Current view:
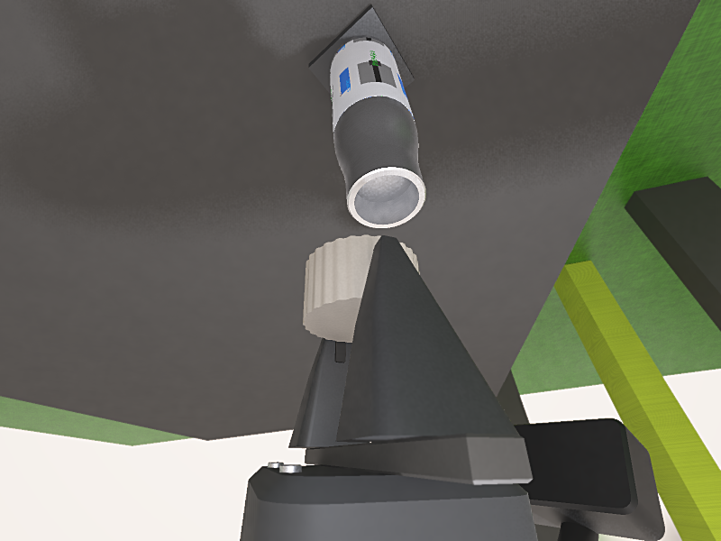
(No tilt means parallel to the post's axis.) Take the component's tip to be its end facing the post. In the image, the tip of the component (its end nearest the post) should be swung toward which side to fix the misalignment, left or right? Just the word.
left

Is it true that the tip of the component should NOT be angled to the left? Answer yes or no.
no

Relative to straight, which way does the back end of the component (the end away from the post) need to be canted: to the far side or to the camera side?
Camera side

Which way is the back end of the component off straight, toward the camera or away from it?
Away from the camera, by 5°.

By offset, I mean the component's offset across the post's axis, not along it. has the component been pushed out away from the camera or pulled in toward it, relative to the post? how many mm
pulled in toward the camera, 7.4 mm

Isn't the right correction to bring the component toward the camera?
No

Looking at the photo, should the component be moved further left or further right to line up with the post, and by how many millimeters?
Further right, 14.9 mm

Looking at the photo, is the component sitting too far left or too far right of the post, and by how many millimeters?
Too far left, 14.9 mm
